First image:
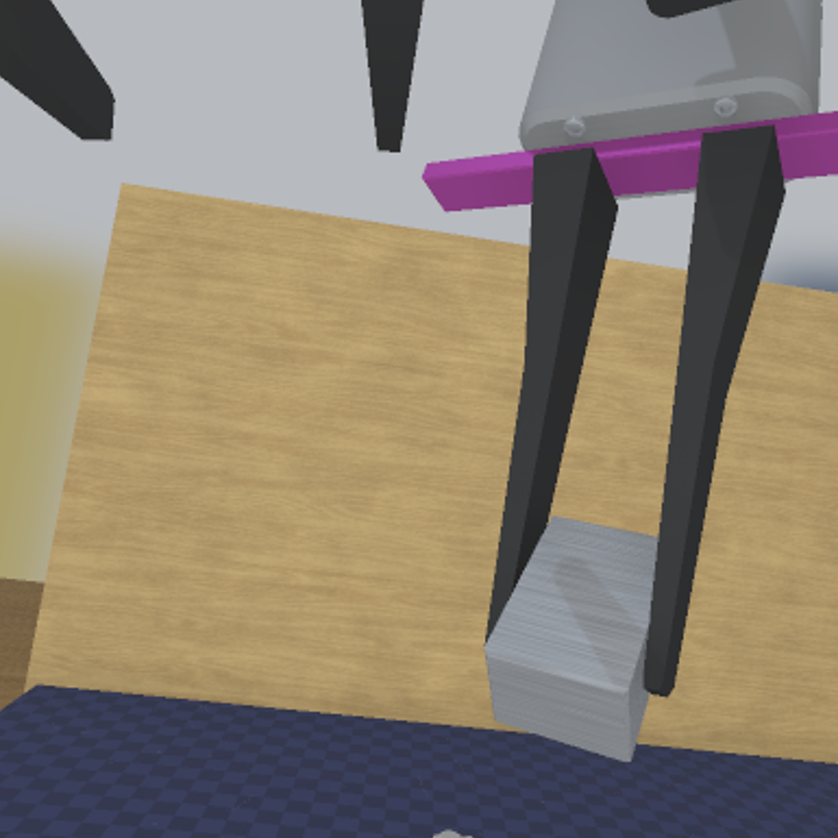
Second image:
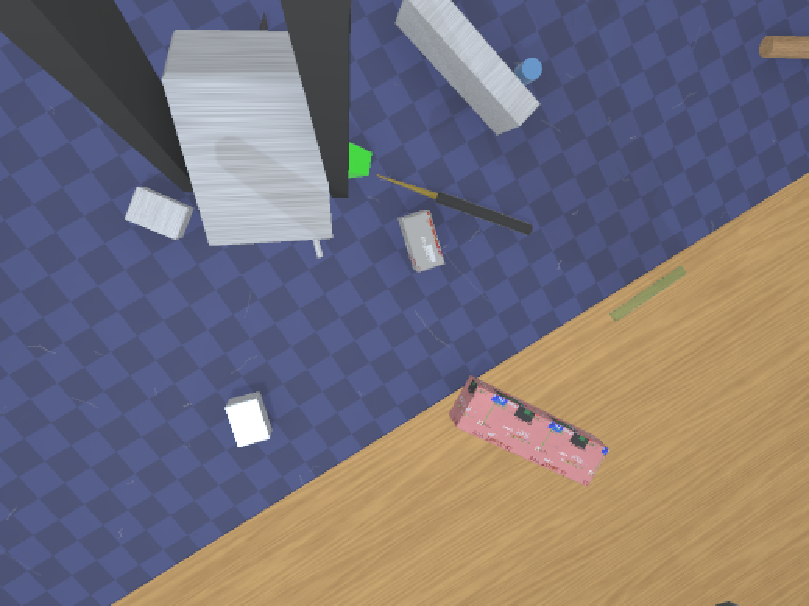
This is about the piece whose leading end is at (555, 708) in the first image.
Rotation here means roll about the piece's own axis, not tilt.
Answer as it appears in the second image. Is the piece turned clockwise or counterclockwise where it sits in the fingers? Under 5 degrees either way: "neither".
counterclockwise

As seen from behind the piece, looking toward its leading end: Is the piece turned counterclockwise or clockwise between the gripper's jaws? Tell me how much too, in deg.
counterclockwise, 8 degrees
